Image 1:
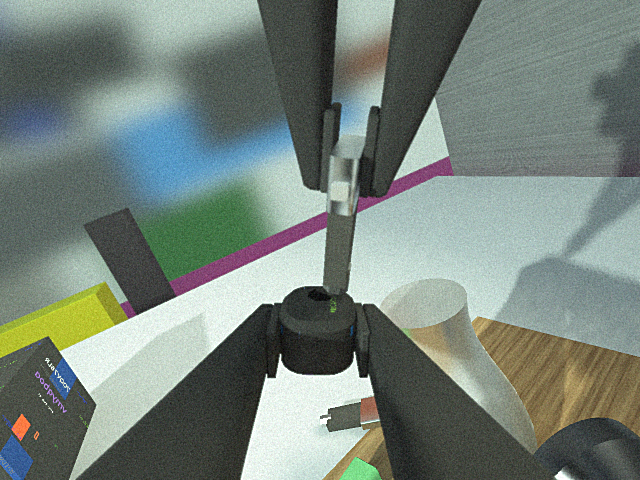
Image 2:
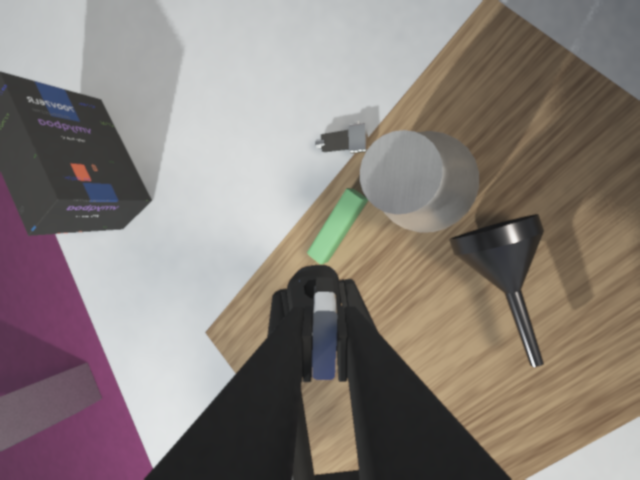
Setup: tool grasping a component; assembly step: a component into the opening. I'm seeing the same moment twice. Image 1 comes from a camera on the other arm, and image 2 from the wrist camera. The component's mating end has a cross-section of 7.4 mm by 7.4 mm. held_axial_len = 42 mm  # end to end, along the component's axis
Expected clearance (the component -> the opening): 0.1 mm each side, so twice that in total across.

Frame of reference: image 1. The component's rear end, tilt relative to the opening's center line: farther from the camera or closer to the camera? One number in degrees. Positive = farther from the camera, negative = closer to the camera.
-9

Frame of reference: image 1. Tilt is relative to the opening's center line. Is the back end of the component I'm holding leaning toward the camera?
Yes.

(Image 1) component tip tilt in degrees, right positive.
-3

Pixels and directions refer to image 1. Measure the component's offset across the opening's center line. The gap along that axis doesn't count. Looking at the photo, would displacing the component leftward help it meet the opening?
Yes
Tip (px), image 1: [336, 286]
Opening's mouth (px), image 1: [320, 294]
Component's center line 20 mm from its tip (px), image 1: [342, 227]
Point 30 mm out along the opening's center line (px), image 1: [321, 196]
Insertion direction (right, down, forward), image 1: [-0.01, 0.94, 0.34]
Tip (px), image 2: [323, 289]
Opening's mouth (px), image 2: [313, 289]
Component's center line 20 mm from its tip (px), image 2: [324, 311]
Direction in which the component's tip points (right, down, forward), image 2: [-0.01, -0.23, 0.97]
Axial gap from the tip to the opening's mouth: 3 mm
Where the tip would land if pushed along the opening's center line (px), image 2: [324, 288]
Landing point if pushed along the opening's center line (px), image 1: [335, 295]

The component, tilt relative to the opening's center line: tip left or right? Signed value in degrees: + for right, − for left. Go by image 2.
-5
